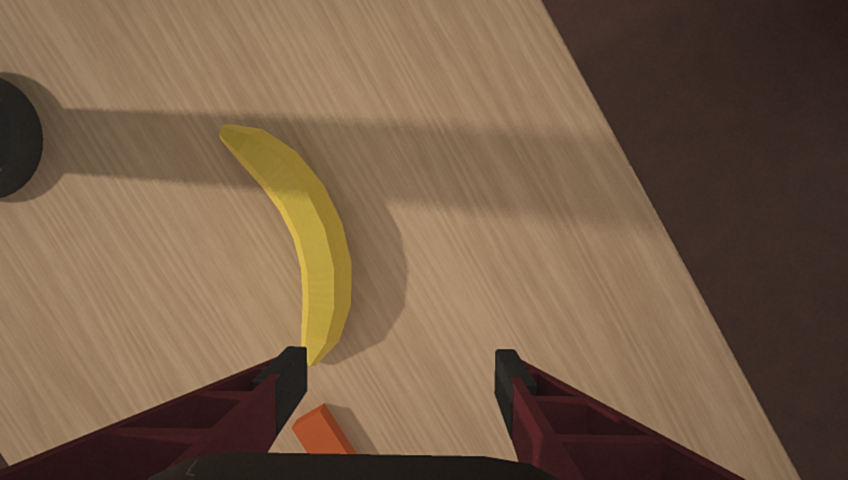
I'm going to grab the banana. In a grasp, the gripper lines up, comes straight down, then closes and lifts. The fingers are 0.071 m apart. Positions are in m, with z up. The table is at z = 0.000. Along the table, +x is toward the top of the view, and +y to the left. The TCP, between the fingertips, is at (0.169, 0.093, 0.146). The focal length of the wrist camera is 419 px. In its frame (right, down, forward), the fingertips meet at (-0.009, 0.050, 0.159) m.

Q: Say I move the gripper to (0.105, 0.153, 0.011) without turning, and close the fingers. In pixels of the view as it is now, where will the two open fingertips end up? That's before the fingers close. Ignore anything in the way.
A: (280, 384) and (379, 385)

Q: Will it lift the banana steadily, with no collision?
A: No
